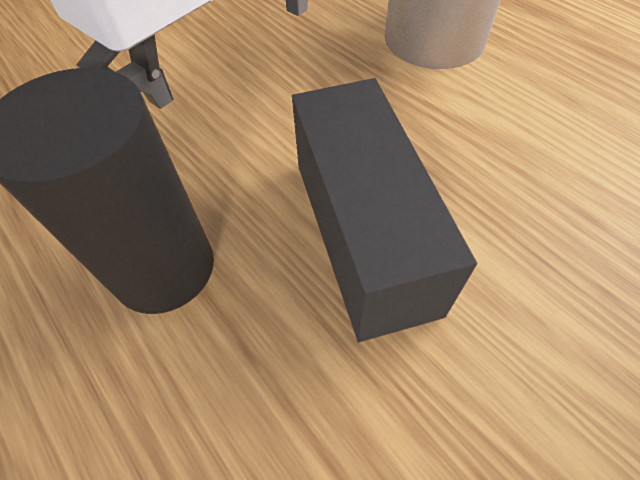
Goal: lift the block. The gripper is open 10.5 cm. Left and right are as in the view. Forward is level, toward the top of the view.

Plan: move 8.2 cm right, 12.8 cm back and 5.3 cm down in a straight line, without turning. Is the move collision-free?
No.
